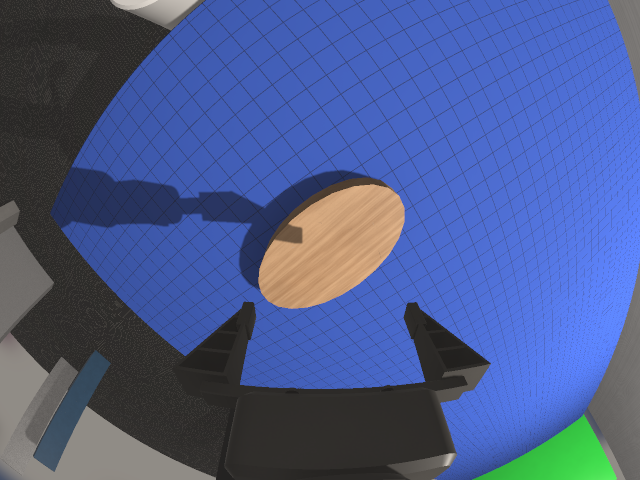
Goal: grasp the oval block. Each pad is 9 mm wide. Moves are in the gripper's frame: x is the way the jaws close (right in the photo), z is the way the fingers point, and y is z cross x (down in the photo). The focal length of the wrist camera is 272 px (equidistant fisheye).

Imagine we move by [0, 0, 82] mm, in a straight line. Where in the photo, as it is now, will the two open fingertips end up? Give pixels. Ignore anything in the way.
[274, 241] and [377, 243]

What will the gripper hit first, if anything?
The oval block

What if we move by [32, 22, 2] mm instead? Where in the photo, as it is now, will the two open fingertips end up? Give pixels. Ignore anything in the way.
[314, 336] and [443, 331]

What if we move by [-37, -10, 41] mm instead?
[211, 255] and [334, 258]
